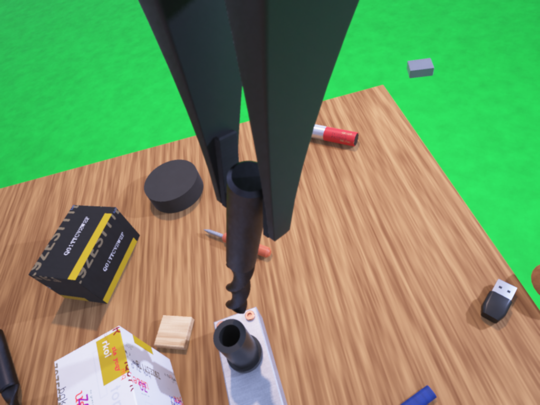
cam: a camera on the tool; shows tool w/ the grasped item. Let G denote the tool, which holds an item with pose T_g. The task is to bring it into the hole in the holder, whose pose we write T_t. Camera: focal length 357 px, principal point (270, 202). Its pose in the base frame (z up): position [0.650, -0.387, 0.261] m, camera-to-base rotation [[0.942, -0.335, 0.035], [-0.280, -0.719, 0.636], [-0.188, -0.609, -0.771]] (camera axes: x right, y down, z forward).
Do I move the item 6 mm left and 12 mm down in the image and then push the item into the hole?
Not yet. Swing the item's rear end 17° left and 7° up in the image, pivoting on its bottom. Then make that move, and slide it straight in.
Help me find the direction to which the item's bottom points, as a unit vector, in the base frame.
[-0.24, 0.20, -0.95]
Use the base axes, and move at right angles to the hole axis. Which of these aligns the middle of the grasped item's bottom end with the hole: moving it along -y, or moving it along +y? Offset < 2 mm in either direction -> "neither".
-y
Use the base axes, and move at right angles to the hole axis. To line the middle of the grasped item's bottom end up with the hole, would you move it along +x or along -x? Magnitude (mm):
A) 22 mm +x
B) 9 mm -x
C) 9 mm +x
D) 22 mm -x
B
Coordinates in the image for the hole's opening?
(229, 335)
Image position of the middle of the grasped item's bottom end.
(236, 307)
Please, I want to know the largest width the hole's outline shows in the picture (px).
23 px
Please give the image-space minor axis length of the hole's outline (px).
20 px
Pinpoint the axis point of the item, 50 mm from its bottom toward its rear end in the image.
(239, 277)
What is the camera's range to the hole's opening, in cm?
21.9 cm
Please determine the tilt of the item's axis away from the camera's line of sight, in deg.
15°
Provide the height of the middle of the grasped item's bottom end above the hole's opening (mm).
11 mm
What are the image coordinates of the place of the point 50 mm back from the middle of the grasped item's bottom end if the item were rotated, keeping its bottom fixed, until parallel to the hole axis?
(207, 265)
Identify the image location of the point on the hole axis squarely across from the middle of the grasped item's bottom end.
(224, 329)
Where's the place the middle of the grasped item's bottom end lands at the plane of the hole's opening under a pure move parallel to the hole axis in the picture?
(240, 314)
